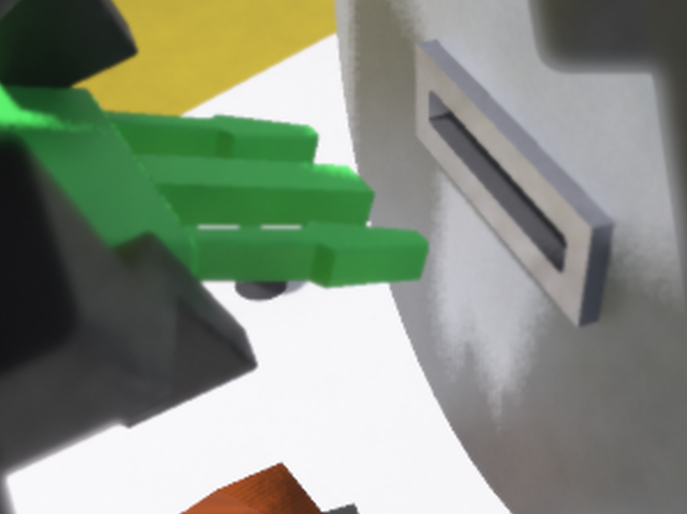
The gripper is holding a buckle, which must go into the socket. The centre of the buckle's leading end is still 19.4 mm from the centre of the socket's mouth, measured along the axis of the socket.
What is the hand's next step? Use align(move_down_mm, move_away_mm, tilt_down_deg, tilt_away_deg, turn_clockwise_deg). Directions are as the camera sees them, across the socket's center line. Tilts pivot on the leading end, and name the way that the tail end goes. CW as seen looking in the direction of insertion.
align(1.2, 4.6, 14, 12, 6)
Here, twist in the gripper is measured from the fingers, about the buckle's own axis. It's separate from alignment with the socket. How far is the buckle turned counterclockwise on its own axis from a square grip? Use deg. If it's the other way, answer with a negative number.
27
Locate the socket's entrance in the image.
x=491, y=175
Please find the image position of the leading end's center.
x=359, y=196
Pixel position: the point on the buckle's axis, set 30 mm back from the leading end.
x=109, y=187
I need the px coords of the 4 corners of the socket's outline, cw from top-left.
x=429, y=86, x=567, y=239, x=562, y=277, x=428, y=122
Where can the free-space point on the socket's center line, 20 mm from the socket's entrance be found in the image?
x=346, y=210
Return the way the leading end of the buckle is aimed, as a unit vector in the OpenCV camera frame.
[0.85, -0.05, 0.52]
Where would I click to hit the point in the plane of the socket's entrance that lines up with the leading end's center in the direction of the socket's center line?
x=503, y=161
